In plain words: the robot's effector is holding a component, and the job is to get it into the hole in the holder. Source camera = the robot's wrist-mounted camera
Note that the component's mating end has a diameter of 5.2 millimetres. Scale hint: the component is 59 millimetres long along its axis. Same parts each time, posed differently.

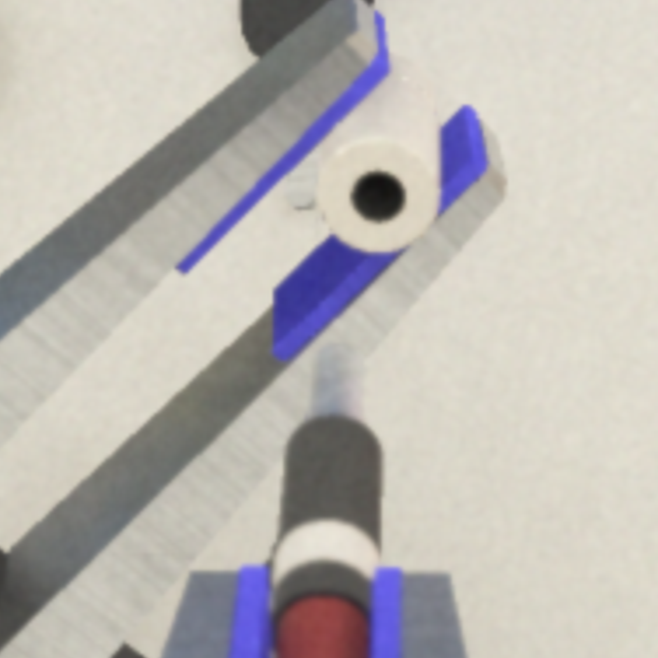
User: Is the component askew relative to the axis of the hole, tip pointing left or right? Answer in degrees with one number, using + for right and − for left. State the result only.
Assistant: 0.0
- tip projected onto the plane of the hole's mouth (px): (346, 230)

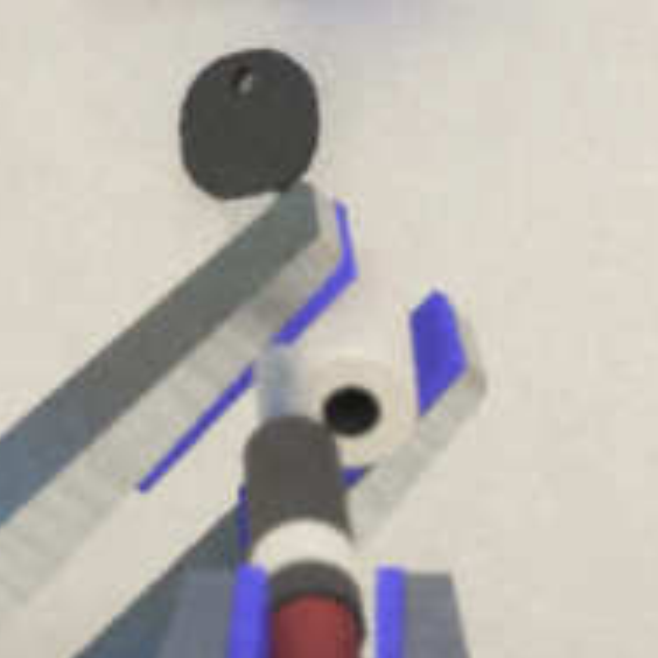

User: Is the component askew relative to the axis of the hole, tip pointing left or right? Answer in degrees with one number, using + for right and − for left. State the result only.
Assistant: -3.2
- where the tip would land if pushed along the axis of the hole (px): (281, 363)

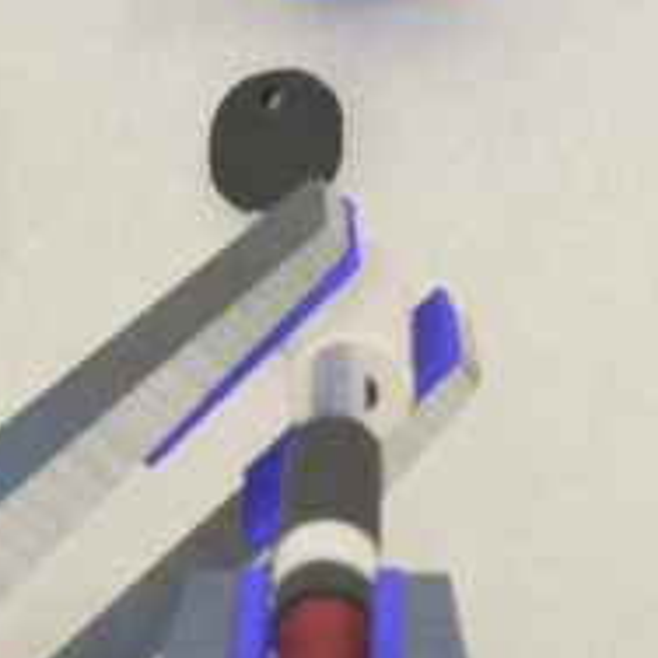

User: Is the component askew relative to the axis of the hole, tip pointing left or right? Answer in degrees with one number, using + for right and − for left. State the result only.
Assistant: 0.7
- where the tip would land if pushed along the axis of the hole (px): (340, 311)

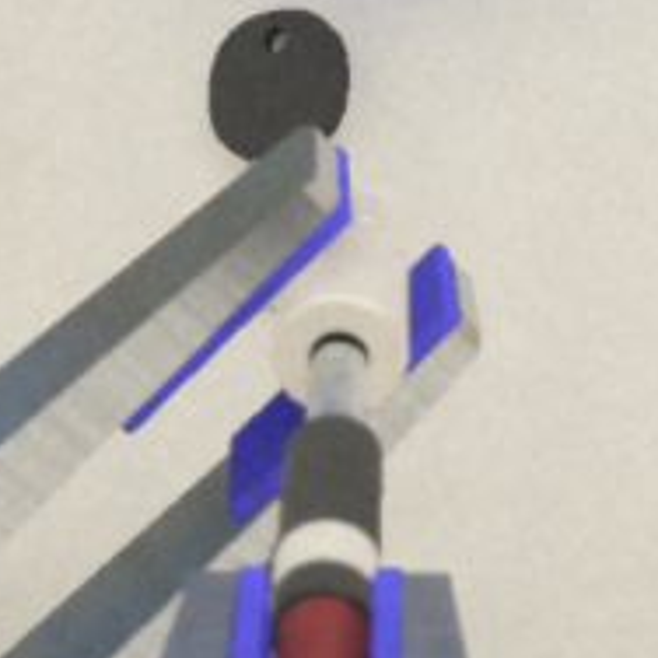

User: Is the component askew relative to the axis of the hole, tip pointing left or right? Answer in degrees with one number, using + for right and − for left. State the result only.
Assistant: 0.0
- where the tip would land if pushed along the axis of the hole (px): (339, 358)

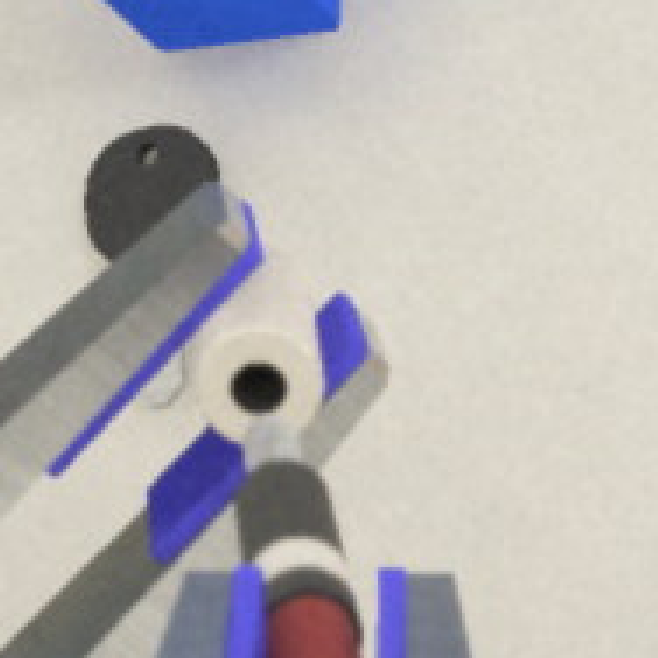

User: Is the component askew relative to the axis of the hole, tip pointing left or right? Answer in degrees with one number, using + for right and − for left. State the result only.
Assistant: -2.3
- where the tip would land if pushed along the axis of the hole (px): (266, 399)

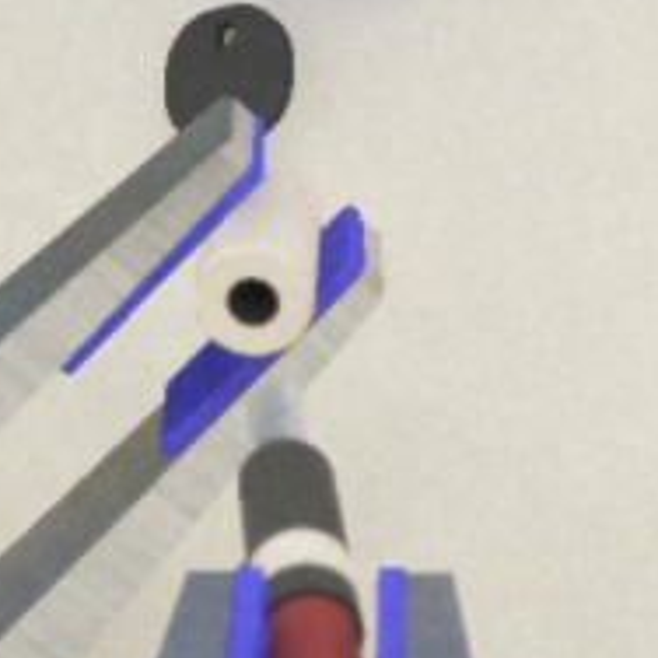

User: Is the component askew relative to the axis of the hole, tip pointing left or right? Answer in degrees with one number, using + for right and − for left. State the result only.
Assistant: -6.1
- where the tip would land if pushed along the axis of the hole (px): (287, 280)

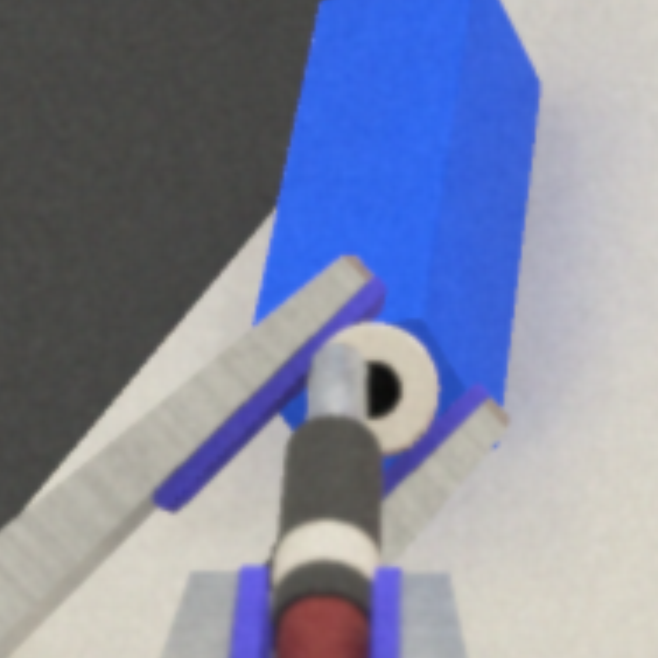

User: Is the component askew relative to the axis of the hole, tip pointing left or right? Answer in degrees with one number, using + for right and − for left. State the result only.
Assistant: -0.3
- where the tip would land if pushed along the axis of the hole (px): (342, 370)

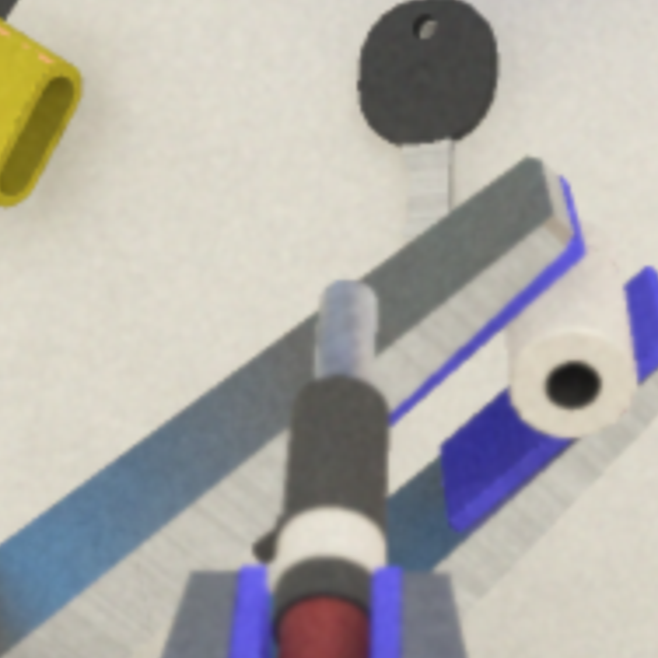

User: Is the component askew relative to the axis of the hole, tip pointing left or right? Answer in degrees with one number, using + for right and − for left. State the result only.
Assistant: 1.4
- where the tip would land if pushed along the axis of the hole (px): (350, 249)
